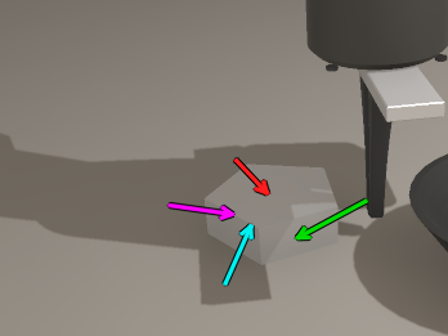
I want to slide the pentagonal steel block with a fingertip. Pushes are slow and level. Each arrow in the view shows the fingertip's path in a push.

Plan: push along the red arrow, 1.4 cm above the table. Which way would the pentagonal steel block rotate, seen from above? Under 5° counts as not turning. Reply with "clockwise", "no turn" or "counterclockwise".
no turn
